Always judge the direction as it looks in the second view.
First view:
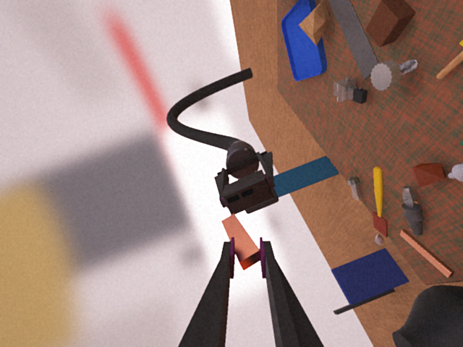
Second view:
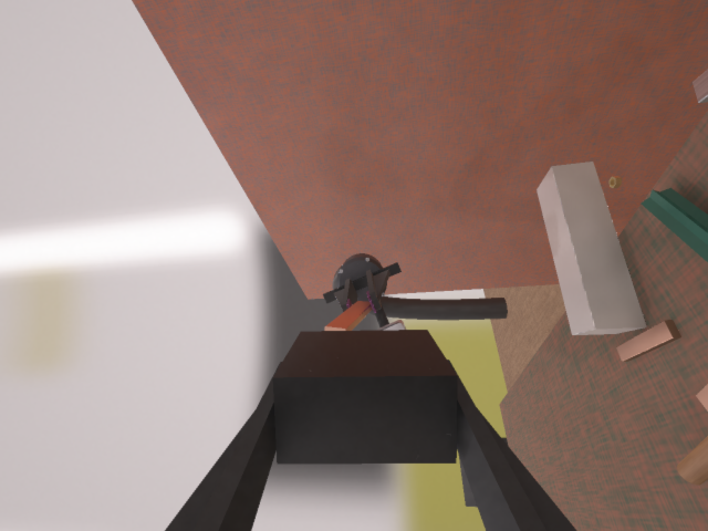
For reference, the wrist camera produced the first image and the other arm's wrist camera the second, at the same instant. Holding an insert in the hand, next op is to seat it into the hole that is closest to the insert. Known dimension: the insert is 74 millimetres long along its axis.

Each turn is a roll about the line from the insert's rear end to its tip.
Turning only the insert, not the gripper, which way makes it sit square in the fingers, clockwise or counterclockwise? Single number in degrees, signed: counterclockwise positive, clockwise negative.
25.2
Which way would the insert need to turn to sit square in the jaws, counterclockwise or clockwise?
counterclockwise
